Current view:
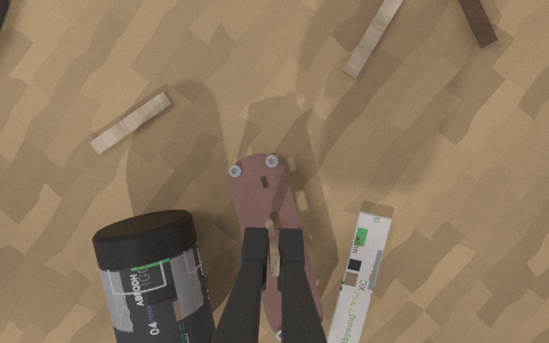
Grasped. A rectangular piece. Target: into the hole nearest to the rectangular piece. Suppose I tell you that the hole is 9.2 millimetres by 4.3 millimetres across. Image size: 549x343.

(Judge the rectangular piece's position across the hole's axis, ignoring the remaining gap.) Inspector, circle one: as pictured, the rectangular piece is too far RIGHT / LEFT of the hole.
Left

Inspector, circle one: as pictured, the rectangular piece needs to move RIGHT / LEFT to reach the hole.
Right

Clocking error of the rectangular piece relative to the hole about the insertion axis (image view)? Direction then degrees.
CW 17 deg

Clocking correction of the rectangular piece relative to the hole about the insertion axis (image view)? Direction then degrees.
CCW 17 deg

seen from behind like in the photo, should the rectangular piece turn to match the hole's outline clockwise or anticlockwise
anticlockwise

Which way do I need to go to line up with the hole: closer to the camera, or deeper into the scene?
Closer to the camera.

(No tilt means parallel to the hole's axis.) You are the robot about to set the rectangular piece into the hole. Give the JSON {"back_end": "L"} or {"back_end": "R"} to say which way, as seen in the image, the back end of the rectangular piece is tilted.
{"back_end": "R"}

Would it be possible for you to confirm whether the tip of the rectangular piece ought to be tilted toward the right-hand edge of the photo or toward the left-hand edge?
It ought to be tilted toward the right-hand edge.

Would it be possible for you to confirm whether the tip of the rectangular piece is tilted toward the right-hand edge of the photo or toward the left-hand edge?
It is tilted toward the left-hand edge.
